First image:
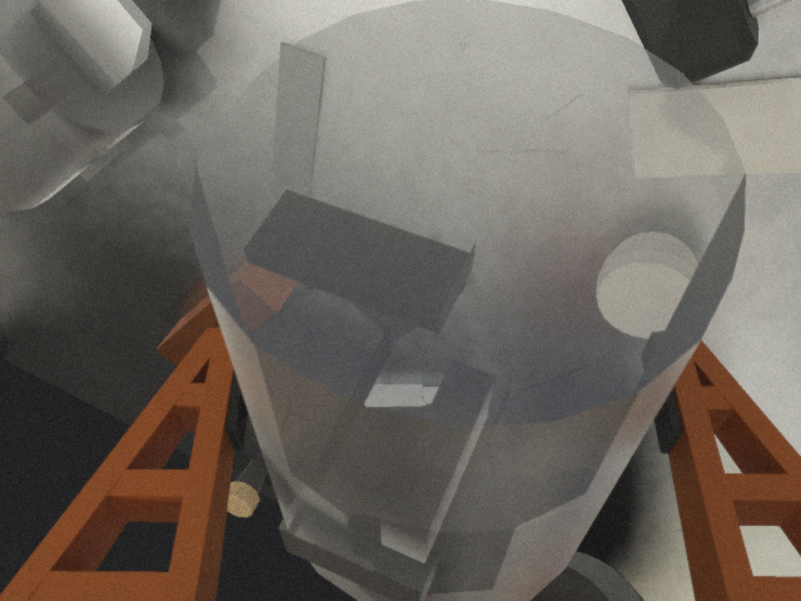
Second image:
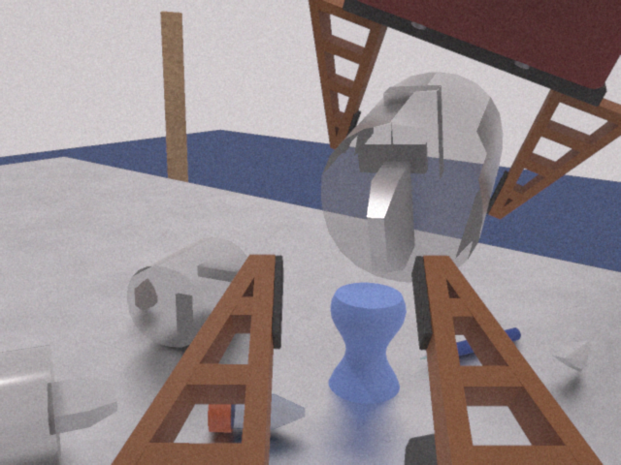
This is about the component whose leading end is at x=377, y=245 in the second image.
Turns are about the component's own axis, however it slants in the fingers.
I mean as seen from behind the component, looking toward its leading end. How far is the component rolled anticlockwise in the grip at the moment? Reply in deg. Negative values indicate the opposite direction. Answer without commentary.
-24

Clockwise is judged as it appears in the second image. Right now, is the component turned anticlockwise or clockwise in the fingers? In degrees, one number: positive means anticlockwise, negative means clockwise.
24

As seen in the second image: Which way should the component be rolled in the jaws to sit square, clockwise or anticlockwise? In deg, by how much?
24° clockwise
